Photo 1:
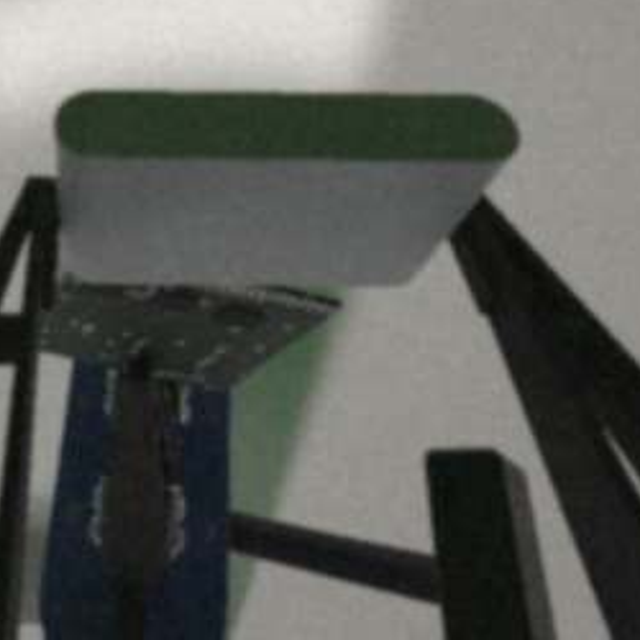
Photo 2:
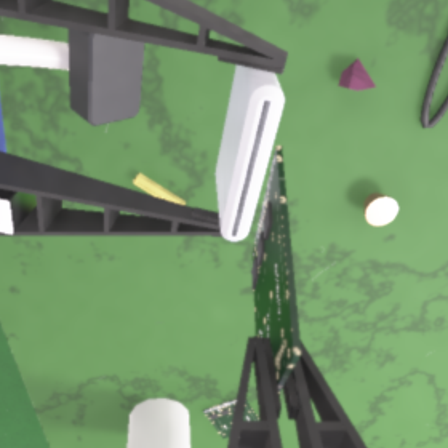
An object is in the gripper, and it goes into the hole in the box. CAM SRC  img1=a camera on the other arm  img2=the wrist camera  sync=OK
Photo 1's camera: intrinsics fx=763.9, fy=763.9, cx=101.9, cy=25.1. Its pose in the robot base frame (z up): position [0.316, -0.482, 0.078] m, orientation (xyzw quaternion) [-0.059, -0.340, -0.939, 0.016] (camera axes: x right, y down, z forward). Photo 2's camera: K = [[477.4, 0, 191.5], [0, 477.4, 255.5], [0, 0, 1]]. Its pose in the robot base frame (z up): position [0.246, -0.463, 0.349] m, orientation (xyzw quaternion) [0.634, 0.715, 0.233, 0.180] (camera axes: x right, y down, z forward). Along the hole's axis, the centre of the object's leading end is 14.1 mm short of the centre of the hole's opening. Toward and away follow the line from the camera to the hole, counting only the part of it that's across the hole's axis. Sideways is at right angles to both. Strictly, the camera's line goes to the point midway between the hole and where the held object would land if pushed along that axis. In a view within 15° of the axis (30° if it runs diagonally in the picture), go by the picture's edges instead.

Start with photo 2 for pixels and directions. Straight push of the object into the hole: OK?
No. Tilt the object's rear end 7° right and 14° closer to the camera, pivoting on its leading end. Turn it 7° clockwise, as seen from its rear end. Shift the object 3.0 mm left and 3.3 mm closer to the camera. Then guide it straight in.
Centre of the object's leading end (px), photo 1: (216, 272)
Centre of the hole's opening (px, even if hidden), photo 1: (239, 262)
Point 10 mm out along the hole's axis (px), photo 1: (232, 285)
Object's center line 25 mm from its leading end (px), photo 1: (171, 319)
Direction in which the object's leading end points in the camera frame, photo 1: [0.27, -0.63, -0.73]
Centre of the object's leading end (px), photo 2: (264, 206)
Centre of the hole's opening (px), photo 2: (248, 175)
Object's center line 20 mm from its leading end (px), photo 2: (268, 260)
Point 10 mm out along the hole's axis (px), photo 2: (252, 192)
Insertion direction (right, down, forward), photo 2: [-0.01, -0.66, 0.75]
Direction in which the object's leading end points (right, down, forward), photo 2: [0.04, -0.83, 0.55]
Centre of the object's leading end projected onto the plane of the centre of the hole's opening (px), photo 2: (259, 182)
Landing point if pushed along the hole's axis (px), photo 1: (226, 240)
